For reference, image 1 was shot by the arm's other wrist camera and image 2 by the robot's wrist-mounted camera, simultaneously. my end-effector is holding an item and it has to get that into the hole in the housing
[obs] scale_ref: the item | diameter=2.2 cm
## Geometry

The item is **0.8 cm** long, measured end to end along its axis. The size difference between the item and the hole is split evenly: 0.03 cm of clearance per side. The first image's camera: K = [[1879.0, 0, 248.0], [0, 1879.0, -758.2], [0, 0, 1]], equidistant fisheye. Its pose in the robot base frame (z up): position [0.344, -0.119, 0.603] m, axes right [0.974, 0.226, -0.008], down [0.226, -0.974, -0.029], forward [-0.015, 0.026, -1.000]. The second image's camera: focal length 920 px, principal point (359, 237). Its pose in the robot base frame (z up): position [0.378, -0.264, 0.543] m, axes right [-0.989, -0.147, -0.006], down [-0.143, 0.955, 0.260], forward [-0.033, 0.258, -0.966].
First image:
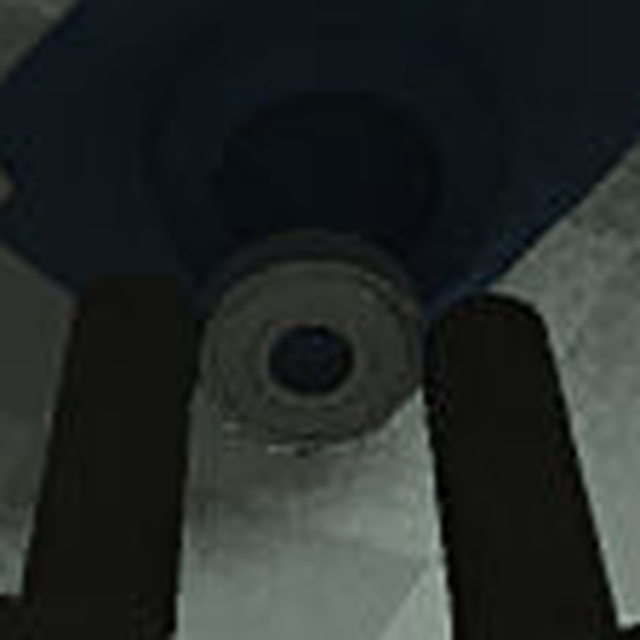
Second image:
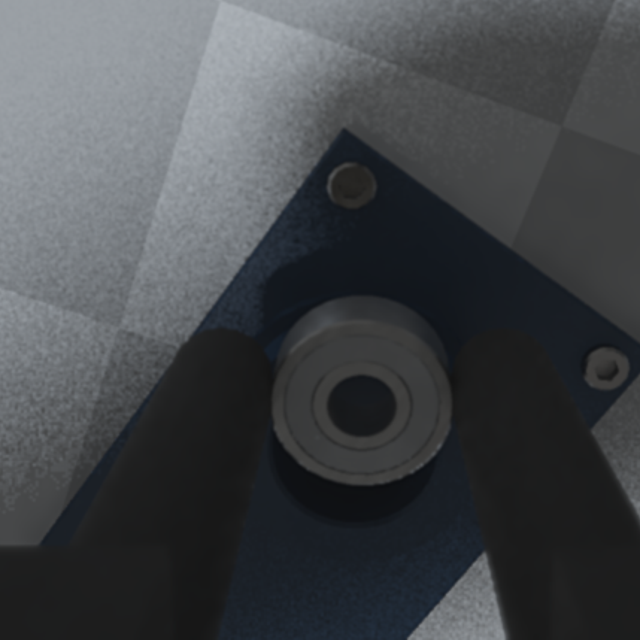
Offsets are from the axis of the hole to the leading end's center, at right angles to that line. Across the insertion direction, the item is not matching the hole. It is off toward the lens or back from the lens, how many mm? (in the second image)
Toward the lens, 13 mm.

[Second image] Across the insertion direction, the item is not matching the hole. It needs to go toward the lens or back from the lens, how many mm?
Back from the lens, 13 mm.

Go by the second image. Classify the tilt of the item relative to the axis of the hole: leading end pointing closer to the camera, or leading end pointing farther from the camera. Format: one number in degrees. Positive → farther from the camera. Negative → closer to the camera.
-3

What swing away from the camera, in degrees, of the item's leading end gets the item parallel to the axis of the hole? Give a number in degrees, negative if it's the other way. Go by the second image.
3

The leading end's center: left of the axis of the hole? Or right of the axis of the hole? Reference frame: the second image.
Right

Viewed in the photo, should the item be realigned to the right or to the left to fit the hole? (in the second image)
Left

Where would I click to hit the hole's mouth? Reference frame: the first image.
(330, 192)

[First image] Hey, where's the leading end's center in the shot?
(309, 324)

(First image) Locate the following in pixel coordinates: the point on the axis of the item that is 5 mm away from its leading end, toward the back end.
(310, 347)

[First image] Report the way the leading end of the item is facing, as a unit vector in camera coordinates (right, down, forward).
[0.00, 0.08, 1.00]

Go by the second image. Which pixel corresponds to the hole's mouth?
(354, 451)

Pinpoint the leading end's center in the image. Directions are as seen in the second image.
(362, 376)

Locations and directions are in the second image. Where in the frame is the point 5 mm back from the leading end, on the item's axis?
(361, 395)

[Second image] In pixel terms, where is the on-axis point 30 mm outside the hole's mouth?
(351, 590)

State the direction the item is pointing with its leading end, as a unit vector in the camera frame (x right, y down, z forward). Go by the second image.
[0.01, -0.31, 0.95]

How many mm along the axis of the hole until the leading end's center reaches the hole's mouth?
5 mm

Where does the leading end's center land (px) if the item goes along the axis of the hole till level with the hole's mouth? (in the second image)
(362, 361)

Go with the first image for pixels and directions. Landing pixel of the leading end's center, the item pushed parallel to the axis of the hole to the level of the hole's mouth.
(308, 300)

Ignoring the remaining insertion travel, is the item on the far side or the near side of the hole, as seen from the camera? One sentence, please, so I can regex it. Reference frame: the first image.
It is on the far side.

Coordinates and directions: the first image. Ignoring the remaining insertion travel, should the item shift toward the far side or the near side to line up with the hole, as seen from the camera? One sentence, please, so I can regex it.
It should shift toward the near side.
